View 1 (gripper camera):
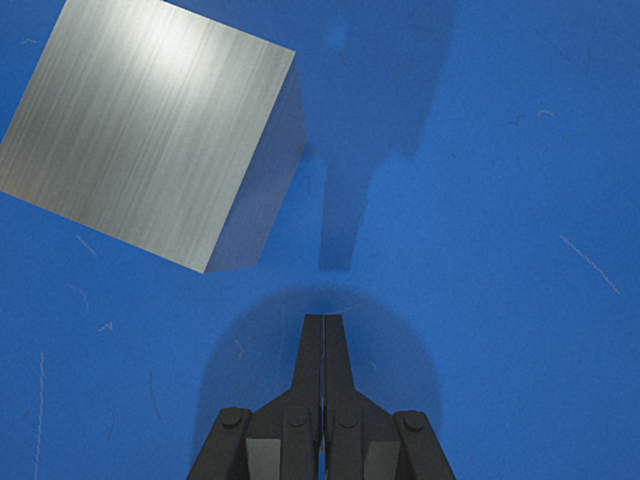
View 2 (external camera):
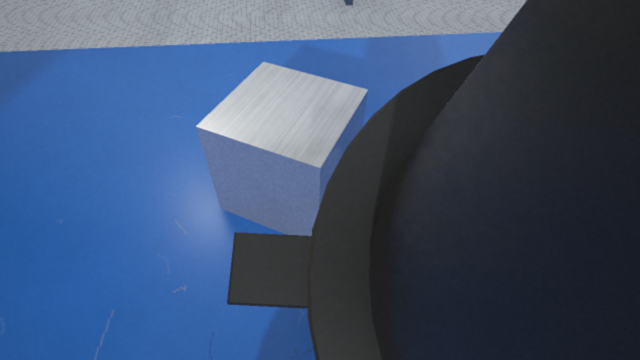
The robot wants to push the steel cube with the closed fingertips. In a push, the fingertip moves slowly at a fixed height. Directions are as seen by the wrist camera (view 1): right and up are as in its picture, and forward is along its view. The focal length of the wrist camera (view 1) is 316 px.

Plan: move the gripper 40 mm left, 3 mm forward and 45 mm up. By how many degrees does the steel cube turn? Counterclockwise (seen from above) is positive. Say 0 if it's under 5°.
-14
